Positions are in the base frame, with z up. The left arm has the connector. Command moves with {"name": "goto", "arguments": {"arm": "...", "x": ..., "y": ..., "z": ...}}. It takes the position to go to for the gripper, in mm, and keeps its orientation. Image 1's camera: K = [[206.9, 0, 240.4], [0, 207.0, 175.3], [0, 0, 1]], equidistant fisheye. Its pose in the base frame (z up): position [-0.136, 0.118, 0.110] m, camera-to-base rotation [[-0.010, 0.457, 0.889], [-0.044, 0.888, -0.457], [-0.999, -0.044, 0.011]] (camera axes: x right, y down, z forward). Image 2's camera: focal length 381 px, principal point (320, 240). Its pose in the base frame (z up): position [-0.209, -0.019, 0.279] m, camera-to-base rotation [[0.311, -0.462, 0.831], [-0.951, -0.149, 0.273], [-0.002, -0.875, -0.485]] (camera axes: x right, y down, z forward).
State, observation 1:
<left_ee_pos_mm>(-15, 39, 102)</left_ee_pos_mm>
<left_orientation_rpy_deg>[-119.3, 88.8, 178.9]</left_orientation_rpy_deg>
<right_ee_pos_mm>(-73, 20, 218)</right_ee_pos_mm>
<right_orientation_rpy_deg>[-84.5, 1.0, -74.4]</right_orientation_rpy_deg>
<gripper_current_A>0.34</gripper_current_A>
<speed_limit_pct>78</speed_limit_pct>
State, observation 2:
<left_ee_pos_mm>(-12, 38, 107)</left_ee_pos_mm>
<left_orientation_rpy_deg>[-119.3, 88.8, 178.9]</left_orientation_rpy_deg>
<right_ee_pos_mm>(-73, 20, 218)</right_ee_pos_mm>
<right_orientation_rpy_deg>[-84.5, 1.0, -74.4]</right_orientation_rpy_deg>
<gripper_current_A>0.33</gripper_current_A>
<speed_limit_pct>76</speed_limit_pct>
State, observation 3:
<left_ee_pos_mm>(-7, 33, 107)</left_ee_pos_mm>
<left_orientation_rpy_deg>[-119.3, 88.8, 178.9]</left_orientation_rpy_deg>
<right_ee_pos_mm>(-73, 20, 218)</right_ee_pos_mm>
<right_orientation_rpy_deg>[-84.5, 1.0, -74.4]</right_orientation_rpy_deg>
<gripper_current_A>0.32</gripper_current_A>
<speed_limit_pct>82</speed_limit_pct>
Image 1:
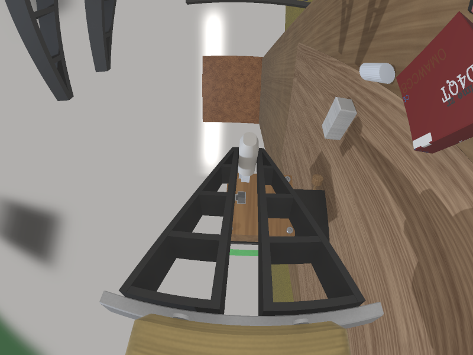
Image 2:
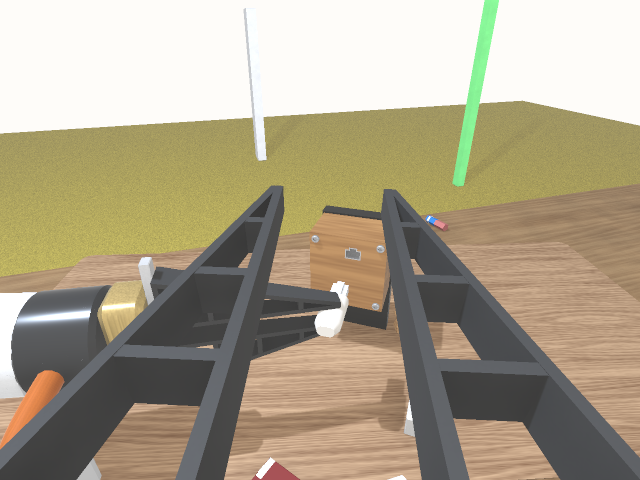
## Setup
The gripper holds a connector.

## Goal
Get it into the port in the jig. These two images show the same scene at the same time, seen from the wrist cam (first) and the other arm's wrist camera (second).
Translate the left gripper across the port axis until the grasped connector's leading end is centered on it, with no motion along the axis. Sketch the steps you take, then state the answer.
Now at (-7, 33, 107)
Move by (0, 2, 2)
x: -7 + 0 = -7
y: 33 + 2 = 35
z: 107 + 2 = 109
Final answer: {"name": "goto", "arguments": {"arm": "left", "x": -7, "y": 35, "z": 109}}

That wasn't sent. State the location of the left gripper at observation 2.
(-12, 38, 107)

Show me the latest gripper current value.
0.32 A

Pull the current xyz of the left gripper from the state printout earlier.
(-7, 33, 107)
